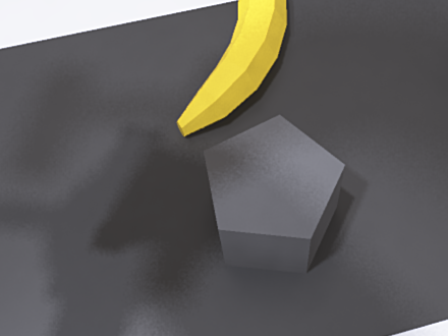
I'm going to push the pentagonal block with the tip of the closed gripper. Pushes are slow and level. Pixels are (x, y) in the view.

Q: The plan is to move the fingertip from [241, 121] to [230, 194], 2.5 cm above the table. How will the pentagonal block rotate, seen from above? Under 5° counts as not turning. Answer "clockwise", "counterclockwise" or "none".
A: counterclockwise
